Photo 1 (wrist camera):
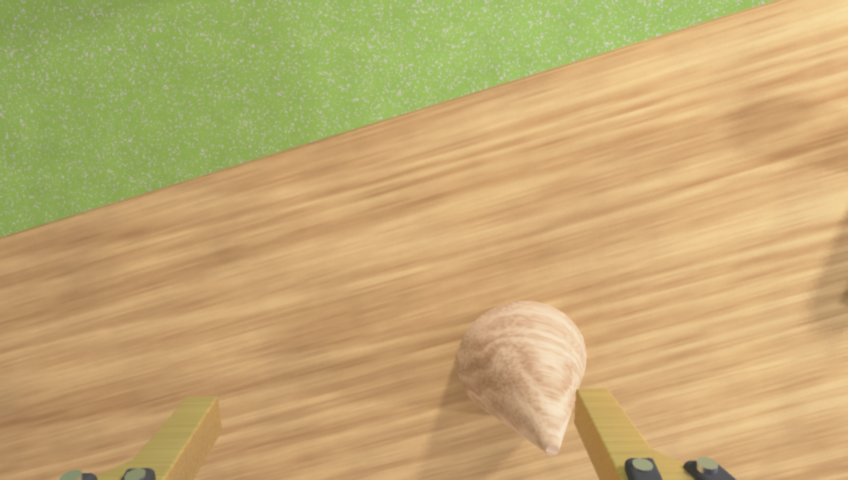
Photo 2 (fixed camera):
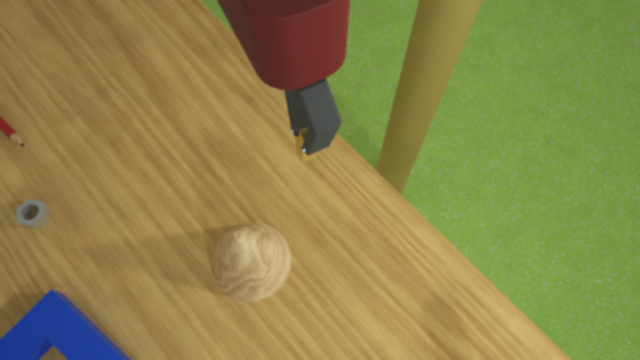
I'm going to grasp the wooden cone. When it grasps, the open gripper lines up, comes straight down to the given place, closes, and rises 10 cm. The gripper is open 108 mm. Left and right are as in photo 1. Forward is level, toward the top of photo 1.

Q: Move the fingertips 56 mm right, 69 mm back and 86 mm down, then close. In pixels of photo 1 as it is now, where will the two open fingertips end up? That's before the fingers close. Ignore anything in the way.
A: [410, 439] and [634, 435]

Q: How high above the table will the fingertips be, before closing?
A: 73 mm

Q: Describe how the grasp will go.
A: It's held firmly, and lifts cleanly.
